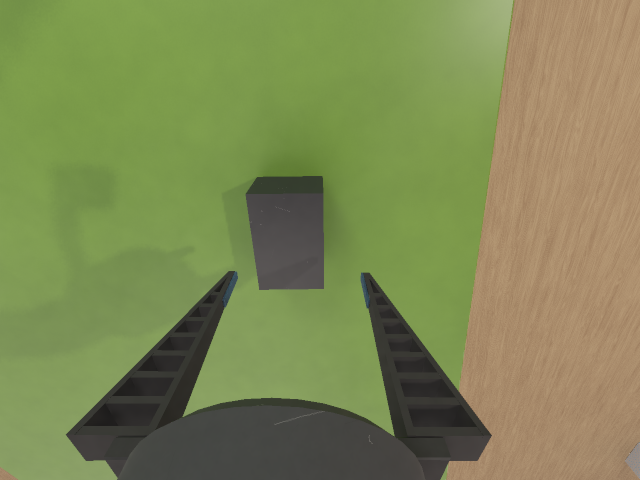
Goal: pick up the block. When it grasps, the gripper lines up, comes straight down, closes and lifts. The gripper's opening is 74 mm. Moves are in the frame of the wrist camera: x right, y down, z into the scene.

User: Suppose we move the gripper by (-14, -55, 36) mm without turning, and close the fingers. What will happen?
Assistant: It's held firmly, and lifts cleanly.

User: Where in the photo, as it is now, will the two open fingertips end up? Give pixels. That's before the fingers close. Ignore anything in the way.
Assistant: (232, 192) and (334, 194)
